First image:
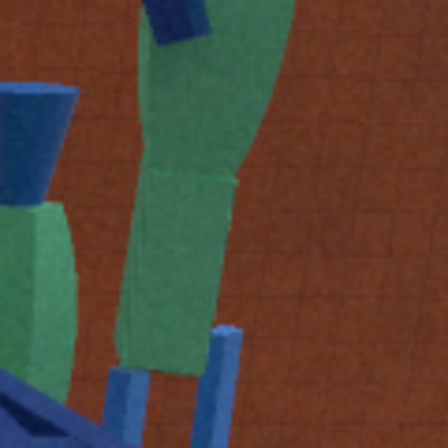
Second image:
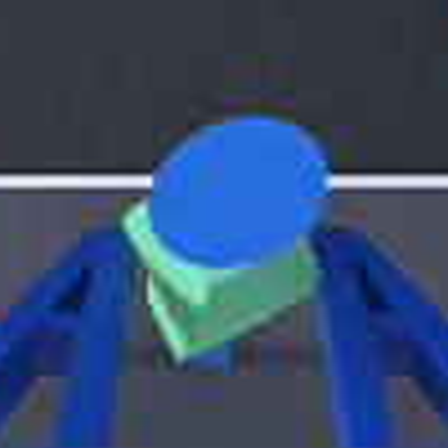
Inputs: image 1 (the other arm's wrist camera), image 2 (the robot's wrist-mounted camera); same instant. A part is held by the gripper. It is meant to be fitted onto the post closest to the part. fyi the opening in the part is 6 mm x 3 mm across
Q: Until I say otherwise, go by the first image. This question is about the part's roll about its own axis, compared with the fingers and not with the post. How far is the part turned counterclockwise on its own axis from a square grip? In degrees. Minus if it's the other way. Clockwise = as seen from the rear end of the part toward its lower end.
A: 27
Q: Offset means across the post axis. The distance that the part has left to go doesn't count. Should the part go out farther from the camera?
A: Yes
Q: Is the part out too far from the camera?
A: No
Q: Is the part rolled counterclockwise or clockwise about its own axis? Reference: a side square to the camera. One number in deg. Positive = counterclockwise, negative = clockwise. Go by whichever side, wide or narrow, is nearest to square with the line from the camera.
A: 7
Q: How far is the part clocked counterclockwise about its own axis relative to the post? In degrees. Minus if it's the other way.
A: 27
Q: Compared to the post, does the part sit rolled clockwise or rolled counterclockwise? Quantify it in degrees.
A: 27° counterclockwise
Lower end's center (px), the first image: [157, 358]
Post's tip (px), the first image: [130, 367]
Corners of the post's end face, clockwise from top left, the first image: [108, 368], [128, 361], [151, 365], [131, 373]
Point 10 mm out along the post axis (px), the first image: [141, 277]
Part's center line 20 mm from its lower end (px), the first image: [186, 178]
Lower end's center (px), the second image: [208, 306]
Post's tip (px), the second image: [204, 334]
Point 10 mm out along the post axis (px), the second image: [203, 329]
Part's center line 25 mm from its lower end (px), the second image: [216, 277]
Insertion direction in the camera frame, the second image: [0.00, 0.09, 1.00]
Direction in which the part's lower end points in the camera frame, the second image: [-0.04, 0.14, 0.99]
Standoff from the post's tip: 1.6 mm
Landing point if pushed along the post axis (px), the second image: [208, 307]
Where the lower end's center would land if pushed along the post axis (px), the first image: [155, 372]
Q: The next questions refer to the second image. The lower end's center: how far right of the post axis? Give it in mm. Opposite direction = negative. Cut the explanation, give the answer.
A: 0.5
